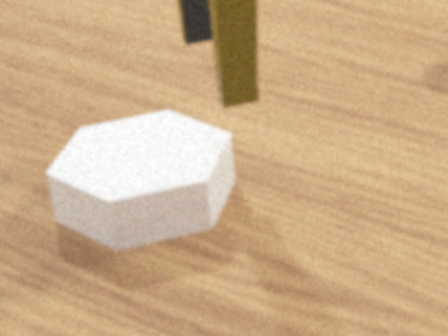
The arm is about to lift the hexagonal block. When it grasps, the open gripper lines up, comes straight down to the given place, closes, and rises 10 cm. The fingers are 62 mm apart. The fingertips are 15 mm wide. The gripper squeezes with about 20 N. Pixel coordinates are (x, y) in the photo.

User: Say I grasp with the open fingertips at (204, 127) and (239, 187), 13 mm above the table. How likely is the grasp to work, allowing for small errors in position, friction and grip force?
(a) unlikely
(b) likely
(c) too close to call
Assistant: a
